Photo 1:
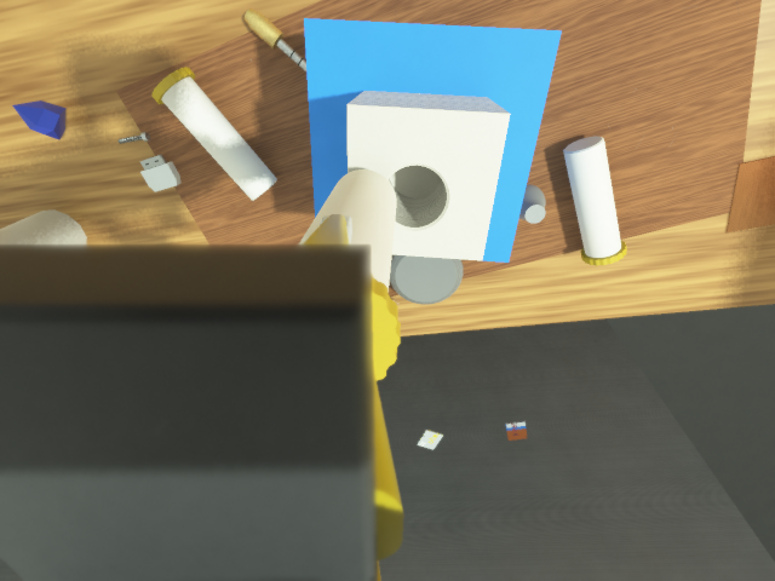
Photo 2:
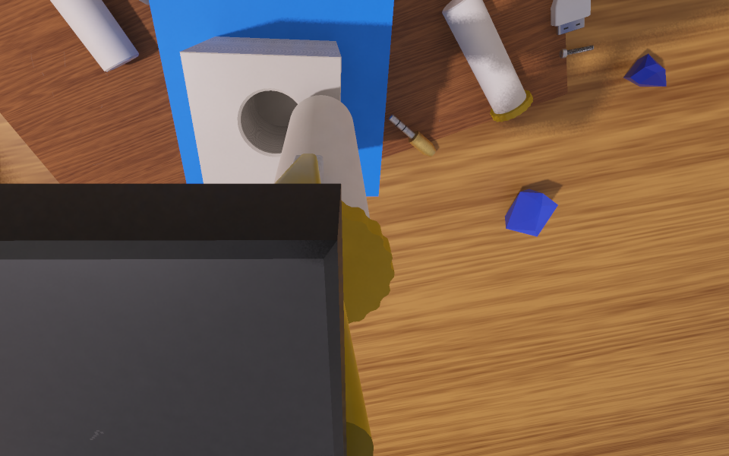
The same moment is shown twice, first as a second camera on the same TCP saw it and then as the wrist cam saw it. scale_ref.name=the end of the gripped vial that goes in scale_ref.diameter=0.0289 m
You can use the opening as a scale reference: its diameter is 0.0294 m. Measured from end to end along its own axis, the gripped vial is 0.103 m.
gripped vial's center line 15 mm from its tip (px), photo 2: (321, 139)
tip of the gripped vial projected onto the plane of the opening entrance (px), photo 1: (366, 197)
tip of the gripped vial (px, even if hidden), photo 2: (321, 127)
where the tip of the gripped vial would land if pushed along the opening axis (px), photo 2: (321, 123)
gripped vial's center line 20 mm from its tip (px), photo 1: (359, 216)
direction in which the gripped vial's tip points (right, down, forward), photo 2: [-0.07, -0.55, 0.83]
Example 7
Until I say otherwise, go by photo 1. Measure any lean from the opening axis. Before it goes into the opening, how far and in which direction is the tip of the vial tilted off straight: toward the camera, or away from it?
2° away from the camera
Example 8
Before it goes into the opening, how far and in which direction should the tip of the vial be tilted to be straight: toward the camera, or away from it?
2° toward the camera
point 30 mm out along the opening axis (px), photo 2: (265, 146)
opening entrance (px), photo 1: (414, 198)
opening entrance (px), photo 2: (273, 124)
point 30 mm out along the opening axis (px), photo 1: (414, 223)
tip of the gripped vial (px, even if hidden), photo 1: (364, 201)
